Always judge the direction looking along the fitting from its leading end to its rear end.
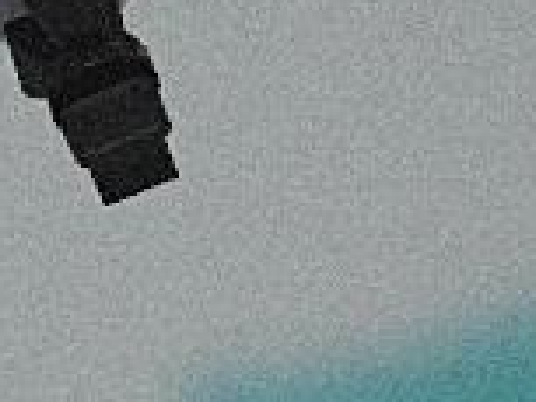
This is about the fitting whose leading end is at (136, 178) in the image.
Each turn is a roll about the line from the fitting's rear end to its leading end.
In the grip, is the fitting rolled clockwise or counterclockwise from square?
counterclockwise
